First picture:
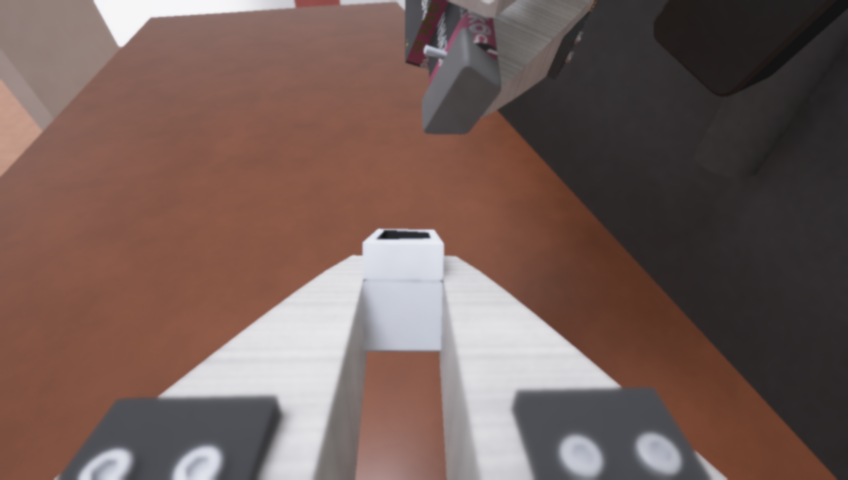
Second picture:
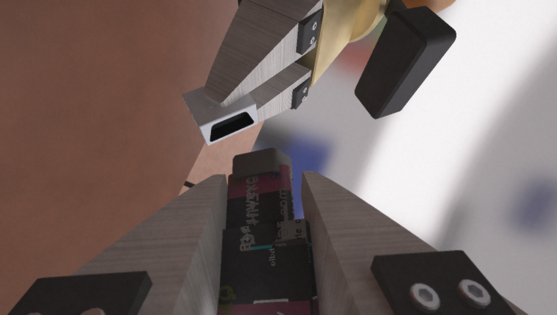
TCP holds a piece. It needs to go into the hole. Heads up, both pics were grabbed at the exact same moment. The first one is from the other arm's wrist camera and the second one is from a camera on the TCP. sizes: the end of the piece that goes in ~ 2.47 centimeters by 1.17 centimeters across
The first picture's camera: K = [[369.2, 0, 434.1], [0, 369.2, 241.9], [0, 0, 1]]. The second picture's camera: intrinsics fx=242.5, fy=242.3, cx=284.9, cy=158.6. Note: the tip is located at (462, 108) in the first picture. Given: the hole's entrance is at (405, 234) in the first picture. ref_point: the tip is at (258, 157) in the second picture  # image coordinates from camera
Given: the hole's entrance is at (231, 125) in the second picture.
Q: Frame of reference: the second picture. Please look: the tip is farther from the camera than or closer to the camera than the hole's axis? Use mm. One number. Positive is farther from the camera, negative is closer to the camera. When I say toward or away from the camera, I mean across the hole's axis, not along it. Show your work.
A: The second picture: tip at (258, 157), hole at (231, 125)
The first picture: tip at (462, 108), hole at (405, 234)
Let g be the gap along the axis, d the offset away from the second picture's camera, and s the offset to the right in the second picture
s ≈ 2.9 mm
In the second picture it looks 16.5 mm out along the axis: 0.8 g + 0.6 d - 0.01 s = 16.5
In the first picture it looks 13.2 mm across the axis (right is positive): -0.98 d + 0.19 s = 13.2
Solving: g = 30.3 mm, d = -12.9 mm
Answer: -12.9
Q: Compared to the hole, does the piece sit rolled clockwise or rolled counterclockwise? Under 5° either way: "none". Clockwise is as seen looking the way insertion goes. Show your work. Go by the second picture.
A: Across its tip, its midline runs from (233, 162) to (285, 152)
Matched to the hole, that would run from (230, 158) to (286, 156)
So it's rolled about 20° counterclockwise
Answer: Counterclockwise
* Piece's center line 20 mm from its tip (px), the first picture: (458, 45)
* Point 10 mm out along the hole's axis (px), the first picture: (405, 193)
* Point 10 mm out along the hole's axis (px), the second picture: (240, 140)
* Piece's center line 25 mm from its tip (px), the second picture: (259, 218)
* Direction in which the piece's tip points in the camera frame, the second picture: [-0.07, -0.88, 0.46]
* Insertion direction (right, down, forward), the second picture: [-0.52, -0.76, 0.40]
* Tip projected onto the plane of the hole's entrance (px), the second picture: (227, 107)
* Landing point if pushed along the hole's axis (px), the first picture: (458, 235)
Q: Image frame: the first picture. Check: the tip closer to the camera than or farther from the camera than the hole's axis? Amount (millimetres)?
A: 0.5 mm farther
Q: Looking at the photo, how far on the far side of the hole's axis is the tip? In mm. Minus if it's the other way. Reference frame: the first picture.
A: +0.5
